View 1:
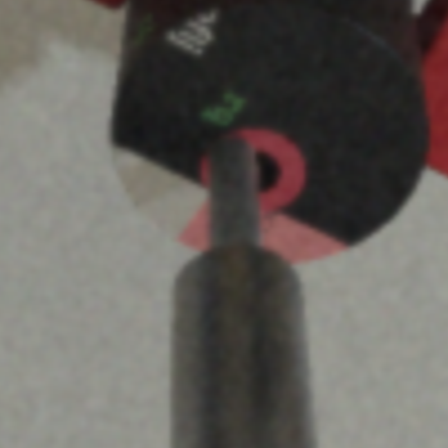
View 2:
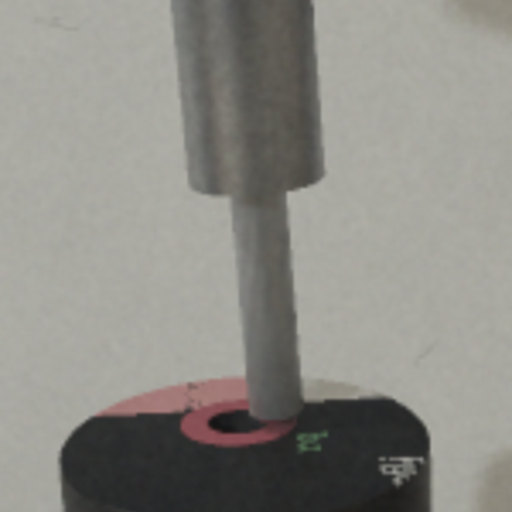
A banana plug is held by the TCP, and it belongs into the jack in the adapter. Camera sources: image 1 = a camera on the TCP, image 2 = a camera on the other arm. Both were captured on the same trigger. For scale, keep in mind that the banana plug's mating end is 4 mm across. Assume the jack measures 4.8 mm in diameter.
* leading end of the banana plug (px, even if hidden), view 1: [231, 152]
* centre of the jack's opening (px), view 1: [253, 171]
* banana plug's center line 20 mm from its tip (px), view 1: [238, 313]
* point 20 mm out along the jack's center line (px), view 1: [249, 337]
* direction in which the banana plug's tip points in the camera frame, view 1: [-0.03, -0.48, 0.88]
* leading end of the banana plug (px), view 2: [276, 416]
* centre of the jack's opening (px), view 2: [239, 422]
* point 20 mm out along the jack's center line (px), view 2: [224, 158]
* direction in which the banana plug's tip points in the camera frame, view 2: [0.08, 0.97, 0.22]
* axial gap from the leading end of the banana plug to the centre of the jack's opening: 0.8 mm
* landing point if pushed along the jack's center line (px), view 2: [277, 427]
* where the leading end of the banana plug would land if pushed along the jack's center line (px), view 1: [231, 146]

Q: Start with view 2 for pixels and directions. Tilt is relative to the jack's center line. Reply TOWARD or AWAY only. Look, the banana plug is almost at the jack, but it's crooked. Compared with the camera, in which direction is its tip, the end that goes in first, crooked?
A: AWAY

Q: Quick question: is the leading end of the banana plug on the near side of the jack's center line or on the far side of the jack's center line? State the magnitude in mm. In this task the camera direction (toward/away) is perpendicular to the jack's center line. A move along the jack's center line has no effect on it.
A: 1.4 mm to the near side

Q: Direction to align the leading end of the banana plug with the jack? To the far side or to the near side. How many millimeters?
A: 1.4 mm to the far side

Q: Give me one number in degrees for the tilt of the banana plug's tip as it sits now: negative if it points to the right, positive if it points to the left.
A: -2°

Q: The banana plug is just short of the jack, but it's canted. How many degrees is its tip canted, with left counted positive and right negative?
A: -2°

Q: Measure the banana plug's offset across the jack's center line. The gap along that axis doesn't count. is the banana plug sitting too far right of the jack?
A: yes

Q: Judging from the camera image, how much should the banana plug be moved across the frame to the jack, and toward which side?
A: 2.8 mm toward the left

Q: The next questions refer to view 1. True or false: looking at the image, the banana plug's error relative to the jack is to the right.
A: False

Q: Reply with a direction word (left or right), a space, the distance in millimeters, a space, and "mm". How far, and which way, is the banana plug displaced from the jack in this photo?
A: left 1.8 mm
